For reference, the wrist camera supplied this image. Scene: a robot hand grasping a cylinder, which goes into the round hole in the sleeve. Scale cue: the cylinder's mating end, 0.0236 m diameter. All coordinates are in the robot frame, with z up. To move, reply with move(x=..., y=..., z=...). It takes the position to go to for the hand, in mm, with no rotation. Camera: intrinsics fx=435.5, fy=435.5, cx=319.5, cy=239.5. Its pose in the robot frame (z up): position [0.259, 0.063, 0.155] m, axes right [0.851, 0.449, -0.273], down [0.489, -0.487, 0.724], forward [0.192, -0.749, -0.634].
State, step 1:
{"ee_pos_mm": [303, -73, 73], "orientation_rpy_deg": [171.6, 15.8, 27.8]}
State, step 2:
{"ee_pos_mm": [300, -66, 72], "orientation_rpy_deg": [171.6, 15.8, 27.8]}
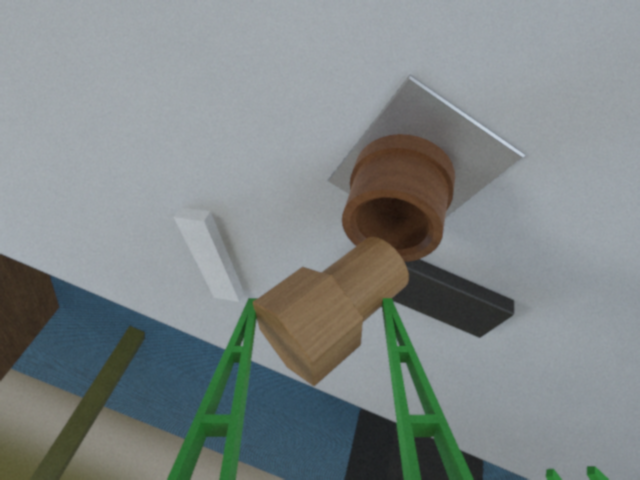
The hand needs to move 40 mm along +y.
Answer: move(x=300, y=-26, z=72)

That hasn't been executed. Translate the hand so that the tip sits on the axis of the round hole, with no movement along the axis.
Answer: move(x=296, y=-60, z=72)

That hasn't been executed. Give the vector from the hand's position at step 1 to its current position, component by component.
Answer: [-3, 7, -1]
